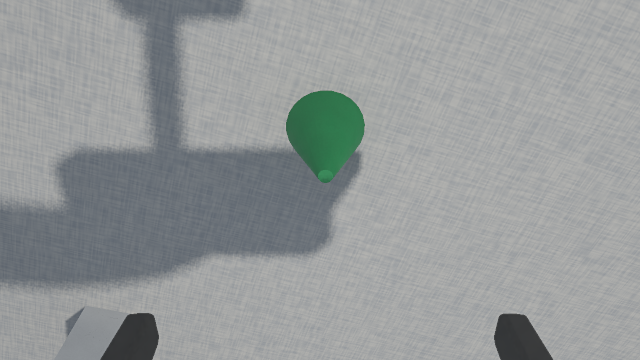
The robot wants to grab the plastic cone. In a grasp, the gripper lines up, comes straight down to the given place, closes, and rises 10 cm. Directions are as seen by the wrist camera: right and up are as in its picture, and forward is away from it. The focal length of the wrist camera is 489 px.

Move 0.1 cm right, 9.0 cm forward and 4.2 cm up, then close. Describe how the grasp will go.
It's held firmly, and lifts cleanly.
